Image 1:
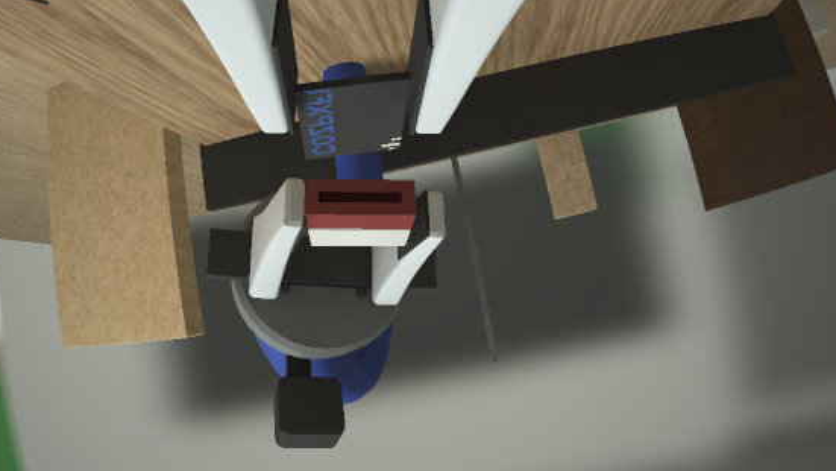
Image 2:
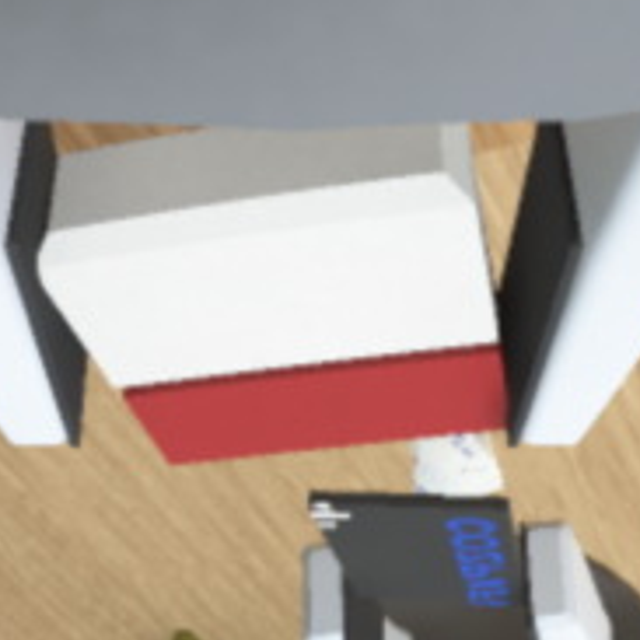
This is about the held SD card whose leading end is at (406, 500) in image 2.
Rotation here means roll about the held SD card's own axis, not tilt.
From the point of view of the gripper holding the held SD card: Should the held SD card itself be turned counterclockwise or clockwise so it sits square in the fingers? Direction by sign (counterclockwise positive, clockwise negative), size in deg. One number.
-8
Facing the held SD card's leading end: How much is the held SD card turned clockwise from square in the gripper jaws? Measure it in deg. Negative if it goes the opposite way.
8
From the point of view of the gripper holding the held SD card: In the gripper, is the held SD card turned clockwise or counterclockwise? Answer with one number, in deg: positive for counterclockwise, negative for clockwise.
8
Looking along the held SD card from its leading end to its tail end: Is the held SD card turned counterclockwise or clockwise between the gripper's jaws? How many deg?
clockwise, 8°
